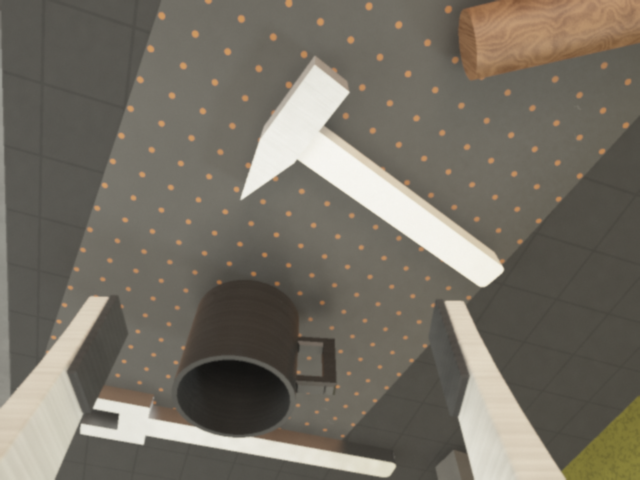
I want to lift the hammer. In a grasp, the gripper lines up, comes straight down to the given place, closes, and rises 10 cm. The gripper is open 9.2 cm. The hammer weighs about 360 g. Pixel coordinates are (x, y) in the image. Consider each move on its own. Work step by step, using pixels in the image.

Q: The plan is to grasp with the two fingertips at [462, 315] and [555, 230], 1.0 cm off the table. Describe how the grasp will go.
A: Way in: clear.
Between the pads: nothing. They close 0.3 cm to the side of it.
Answer: The fingers miss it, and close on air.

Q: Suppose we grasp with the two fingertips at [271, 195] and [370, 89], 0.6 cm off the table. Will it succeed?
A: Way in: clear.
The fingers overlap it by 1.2 cm from their tips.
Width at the pads: 2.2 cm
Once gripped, the pads press on it head-on.
Weight: about 360 g
Center of mass: [306, 134], 1.2 cm horizontally from the middle of where it's gripped
The pads can hold that.
Answer: Yes.
